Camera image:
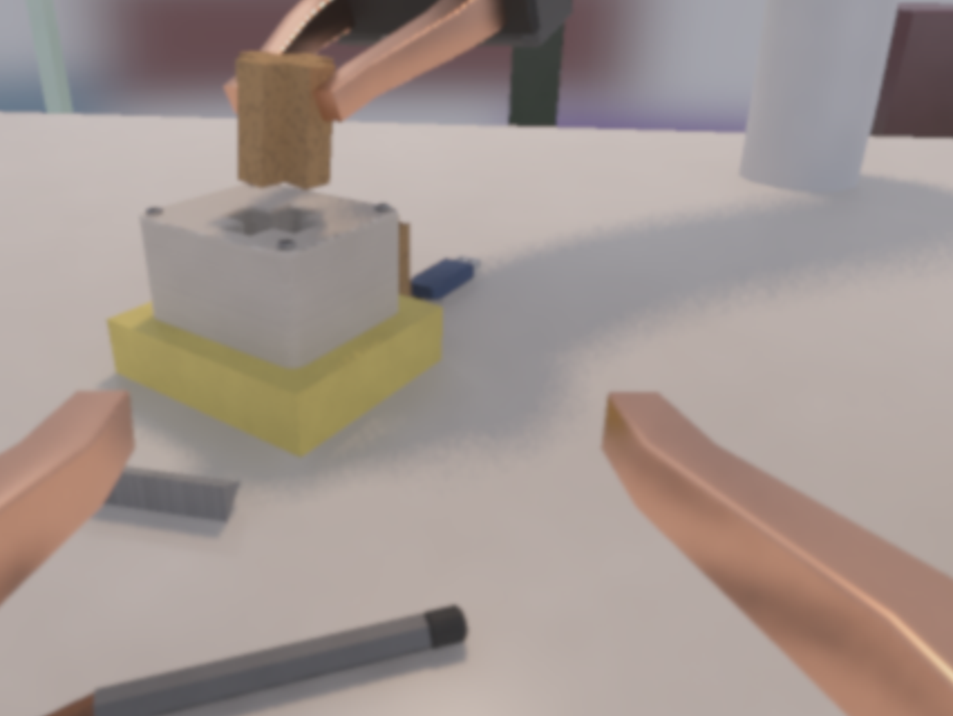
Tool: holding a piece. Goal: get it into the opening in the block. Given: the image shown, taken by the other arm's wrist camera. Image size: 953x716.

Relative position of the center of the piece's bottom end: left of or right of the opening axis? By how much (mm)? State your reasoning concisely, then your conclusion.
Bottom at (284, 176), opening at (272, 218)
Gap along the axis ≈ 13.6 mm
Pushed straight in, it lands at (286, 214)
Its miss has a component of 15.1 px right
Scale that way ≈ 2.9 px/mm
Offset = 15.1 / 2.9 = 5.2 mm
Final answer: right, 5.2 mm
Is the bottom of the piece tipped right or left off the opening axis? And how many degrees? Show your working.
Bottom at (284, 176)
30 mm back along its center line: (286, 86)
If it were straight, that would be at (278, 85)
The difference has a component of 7.9 px right
At about 3.09 px/mm, that's 7.9 / 3.09 = 2.6 mm
Its tail end leans asin(2.6 / 30) = 5° that way, so its bottom points left
Final answer: left, 5°
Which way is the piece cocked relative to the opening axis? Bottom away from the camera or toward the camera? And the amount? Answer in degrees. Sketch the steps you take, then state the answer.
If it were straight, the piece would be seen about 76° from end-on
It's seen about 74° from end-on
Its tail end leans 76 - 74 = 2° toward the camera, so its bottom points away from the camera
Final answer: away, 2°
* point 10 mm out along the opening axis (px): (269, 190)
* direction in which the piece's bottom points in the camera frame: [-0.08, 0.90, 0.43]
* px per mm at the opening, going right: 2.9
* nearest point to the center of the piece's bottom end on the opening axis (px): (269, 179)
